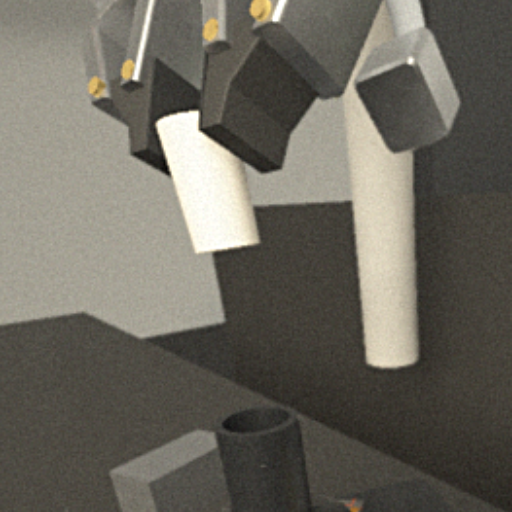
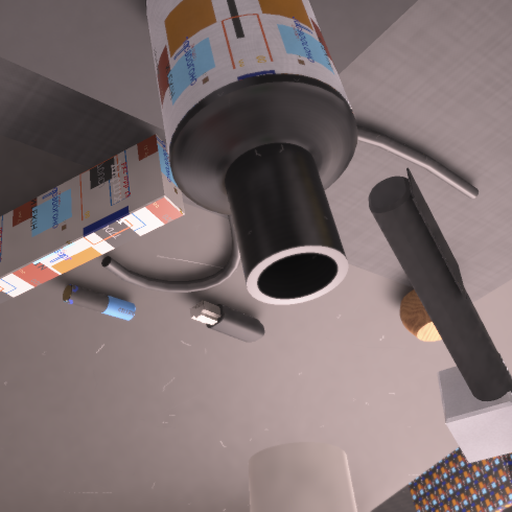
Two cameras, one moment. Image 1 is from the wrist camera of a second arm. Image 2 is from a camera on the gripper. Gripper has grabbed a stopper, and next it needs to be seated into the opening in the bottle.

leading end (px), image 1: (228, 248)
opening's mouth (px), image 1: (256, 419)
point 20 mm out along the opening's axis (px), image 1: (243, 350)
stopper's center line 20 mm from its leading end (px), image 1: (208, 167)
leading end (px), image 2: (297, 460)
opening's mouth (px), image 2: (297, 276)
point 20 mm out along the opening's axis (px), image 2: (318, 354)
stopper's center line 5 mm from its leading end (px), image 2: (300, 489)
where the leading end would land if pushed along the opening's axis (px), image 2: (251, 255)
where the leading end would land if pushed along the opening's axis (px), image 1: (256, 401)
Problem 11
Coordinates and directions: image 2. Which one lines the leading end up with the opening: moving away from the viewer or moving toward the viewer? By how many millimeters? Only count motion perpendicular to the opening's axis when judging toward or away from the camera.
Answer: 13.0 mm away
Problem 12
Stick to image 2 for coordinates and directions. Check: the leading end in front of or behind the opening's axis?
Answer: in front
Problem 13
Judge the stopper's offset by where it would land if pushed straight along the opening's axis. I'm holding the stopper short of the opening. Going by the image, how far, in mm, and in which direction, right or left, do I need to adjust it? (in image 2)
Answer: 8.9 mm, right
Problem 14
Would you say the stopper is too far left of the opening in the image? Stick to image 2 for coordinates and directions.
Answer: Yes
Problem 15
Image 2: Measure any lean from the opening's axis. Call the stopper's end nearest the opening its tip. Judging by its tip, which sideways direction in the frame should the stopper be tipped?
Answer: Left
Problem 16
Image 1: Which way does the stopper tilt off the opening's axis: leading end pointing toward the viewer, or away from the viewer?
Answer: toward
